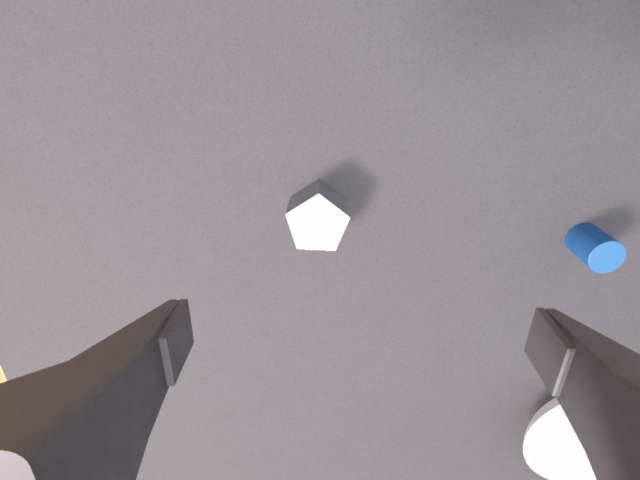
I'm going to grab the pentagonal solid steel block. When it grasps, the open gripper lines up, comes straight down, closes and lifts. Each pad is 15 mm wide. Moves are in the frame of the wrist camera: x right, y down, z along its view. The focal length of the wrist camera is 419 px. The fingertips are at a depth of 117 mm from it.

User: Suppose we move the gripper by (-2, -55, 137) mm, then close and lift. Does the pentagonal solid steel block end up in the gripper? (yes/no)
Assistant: no
